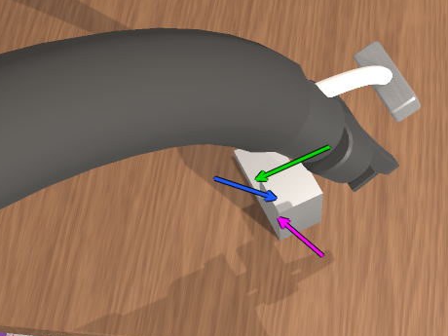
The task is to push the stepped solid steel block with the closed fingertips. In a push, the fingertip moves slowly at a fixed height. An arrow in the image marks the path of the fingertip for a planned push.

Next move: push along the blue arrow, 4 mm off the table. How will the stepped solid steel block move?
It slides, and turns clockwise by about 10° (seen from above).
